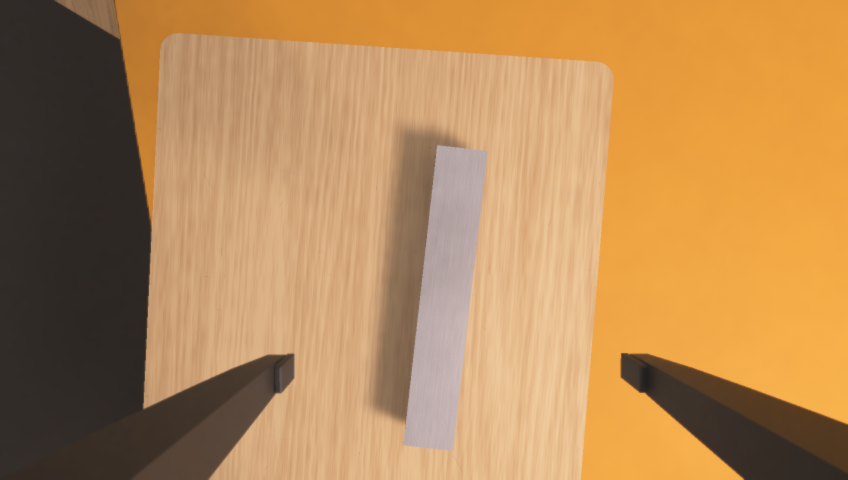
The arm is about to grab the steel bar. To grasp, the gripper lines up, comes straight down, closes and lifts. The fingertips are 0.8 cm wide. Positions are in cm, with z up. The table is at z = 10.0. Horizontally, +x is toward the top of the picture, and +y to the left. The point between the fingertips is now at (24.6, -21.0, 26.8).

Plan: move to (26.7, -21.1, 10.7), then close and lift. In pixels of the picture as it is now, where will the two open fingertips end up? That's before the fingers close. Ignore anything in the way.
(363, 261) and (522, 261)

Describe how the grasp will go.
It swings in the fingers, since they grip too far from its center of mass.

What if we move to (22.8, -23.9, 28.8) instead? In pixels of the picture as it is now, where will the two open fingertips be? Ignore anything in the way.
(379, 452) and (753, 451)

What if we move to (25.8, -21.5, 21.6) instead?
(339, 302) and (582, 301)

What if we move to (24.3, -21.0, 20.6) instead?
(332, 331) and (564, 331)

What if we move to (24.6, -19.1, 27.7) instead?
(223, 374) and (567, 373)

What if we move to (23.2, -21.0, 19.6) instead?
(337, 350) and (556, 349)
